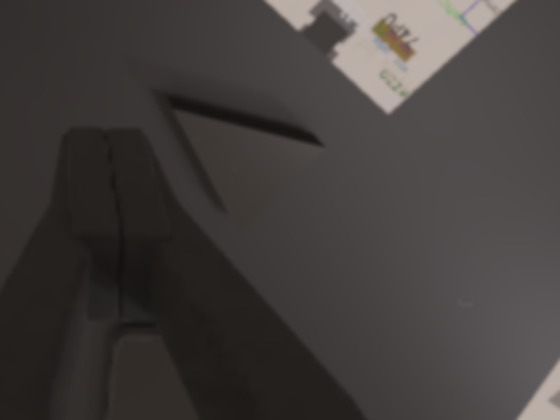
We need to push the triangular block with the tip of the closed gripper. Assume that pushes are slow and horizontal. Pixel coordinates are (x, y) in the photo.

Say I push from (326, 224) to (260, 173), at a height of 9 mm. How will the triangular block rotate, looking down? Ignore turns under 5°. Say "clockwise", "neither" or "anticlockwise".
neither
